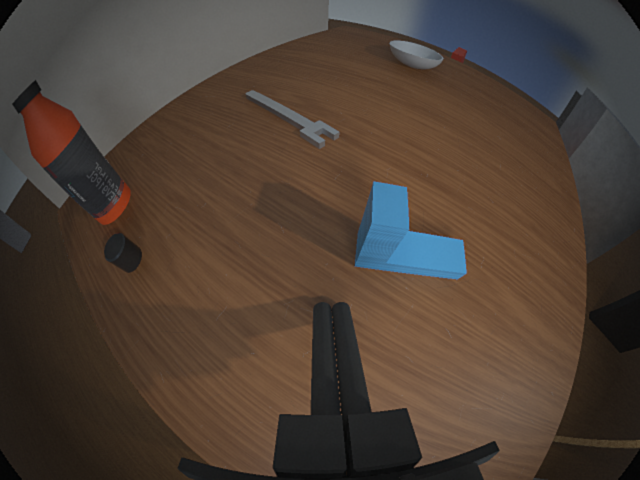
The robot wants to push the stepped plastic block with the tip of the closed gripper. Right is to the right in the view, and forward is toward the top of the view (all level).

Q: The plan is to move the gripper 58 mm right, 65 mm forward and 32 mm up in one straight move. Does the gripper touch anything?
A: Yes

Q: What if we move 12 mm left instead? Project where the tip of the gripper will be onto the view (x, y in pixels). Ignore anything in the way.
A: (314, 309)
